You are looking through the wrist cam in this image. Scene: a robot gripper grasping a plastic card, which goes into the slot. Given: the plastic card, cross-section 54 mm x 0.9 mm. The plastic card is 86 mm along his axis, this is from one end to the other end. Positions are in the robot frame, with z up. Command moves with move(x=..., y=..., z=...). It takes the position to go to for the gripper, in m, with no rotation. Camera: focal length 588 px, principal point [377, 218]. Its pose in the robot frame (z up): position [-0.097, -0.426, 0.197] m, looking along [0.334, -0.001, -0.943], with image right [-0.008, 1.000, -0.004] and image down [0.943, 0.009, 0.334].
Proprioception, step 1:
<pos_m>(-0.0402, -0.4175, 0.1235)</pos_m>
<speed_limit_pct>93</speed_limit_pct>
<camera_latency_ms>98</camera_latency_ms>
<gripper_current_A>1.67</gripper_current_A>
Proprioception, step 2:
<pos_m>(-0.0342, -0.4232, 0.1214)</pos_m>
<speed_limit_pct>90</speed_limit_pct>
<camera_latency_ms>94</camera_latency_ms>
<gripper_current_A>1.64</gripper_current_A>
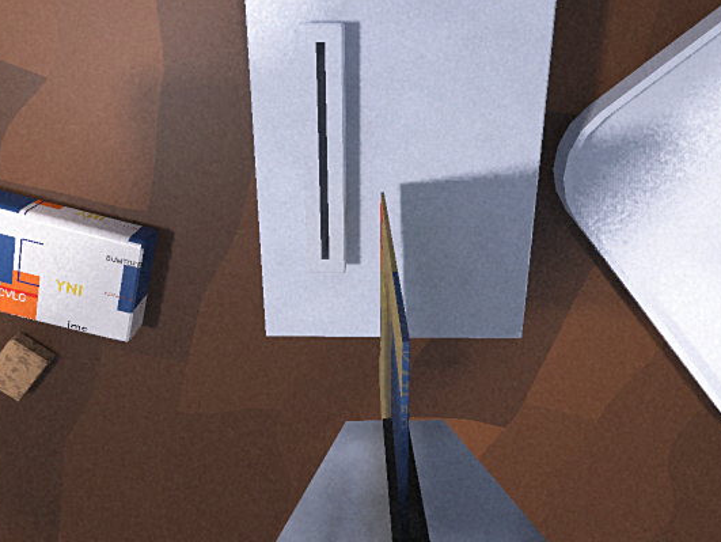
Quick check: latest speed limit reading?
90%

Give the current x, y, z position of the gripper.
(-0.0342, -0.4232, 0.1214)
